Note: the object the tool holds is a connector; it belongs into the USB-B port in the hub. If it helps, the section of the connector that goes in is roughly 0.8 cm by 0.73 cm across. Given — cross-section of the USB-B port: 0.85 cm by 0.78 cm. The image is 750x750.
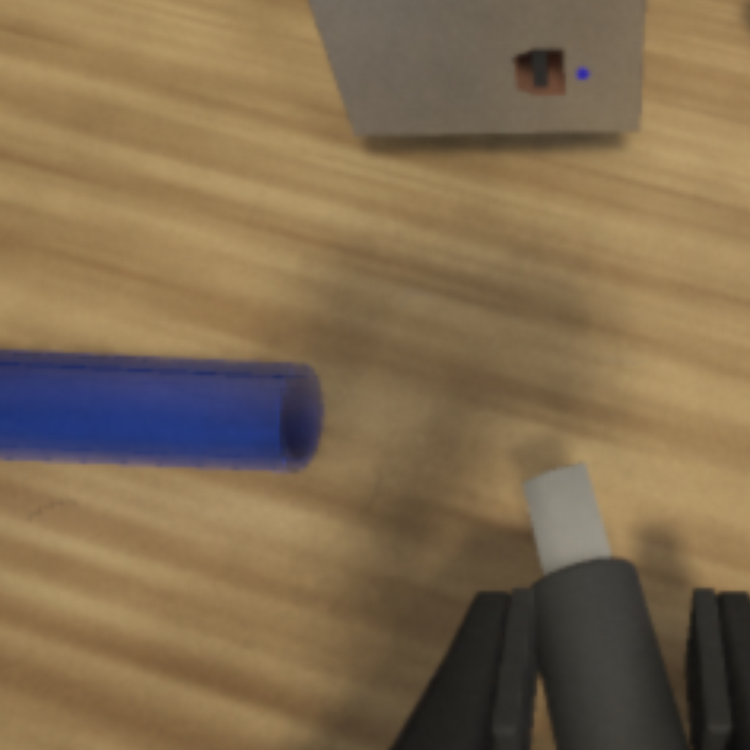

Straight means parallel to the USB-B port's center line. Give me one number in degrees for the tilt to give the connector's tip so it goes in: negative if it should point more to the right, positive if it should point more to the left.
-11°

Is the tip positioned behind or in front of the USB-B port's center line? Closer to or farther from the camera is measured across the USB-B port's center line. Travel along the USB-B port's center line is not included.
behind

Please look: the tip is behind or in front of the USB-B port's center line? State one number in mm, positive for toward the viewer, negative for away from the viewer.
-4.9

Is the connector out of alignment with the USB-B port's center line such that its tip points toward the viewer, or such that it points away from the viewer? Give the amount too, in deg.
away, 1°
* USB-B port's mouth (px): (540, 73)
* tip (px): (555, 483)
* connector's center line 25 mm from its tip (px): (611, 701)
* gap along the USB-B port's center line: 68.7 mm
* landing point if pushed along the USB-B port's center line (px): (543, 99)
